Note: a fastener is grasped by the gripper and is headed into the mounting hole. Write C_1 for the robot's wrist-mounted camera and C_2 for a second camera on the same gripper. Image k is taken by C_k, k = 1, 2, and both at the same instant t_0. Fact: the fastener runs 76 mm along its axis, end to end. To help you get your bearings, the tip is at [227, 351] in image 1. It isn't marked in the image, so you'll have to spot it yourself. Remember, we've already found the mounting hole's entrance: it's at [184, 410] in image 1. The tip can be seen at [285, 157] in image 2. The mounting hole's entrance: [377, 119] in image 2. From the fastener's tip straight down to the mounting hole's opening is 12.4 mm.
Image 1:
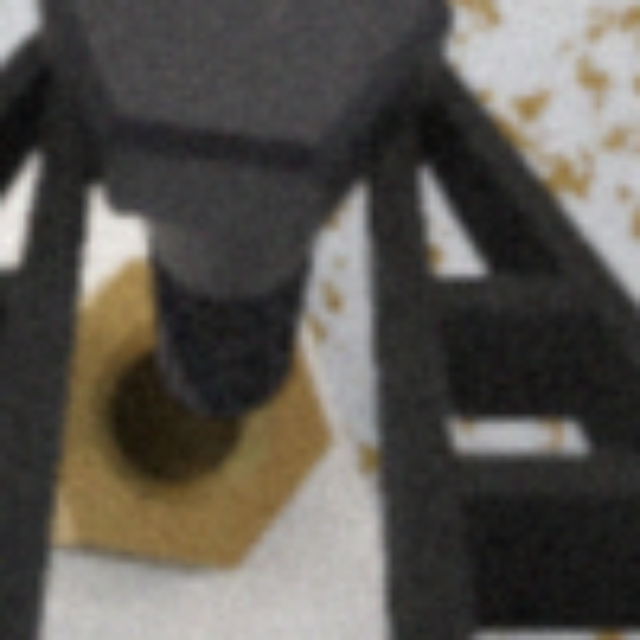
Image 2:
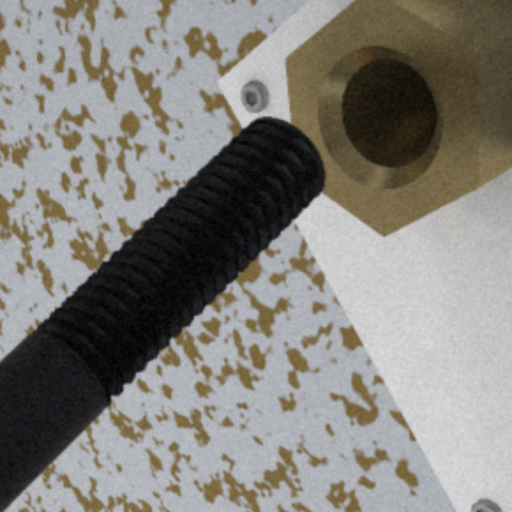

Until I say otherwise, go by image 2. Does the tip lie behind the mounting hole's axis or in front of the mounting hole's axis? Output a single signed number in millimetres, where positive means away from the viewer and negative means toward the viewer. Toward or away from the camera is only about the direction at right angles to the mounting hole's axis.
+3.6

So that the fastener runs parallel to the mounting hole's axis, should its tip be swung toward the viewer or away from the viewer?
Away
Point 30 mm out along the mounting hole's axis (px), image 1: [294, 370]
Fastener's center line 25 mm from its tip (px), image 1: [230, 268]
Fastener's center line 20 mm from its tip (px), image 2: [173, 267]
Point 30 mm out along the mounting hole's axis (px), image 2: [206, 210]
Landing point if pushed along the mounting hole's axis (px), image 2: [351, 123]
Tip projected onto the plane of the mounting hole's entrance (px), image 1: [186, 369]

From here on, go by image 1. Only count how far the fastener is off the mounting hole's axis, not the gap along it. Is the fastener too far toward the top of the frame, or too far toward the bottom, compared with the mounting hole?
Too far toward the top
